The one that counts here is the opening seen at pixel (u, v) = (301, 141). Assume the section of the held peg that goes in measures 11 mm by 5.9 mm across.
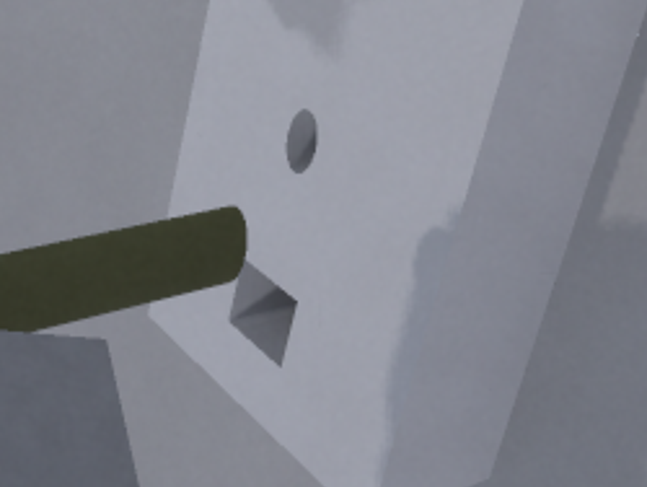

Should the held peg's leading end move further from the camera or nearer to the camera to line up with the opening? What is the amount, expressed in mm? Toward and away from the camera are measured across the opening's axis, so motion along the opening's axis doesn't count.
20.6 mm further
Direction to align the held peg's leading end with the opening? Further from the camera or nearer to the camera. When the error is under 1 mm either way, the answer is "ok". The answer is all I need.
Further
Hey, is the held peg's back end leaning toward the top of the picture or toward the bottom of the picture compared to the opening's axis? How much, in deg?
0°
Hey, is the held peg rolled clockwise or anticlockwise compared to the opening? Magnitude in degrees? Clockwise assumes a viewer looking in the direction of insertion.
1° anticlockwise
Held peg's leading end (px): [230, 244]
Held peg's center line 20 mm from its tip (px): [102, 273]
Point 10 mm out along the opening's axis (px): [254, 150]
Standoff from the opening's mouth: 36.5 mm
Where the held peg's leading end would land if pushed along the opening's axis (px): [424, 199]
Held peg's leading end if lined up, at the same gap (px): [118, 174]
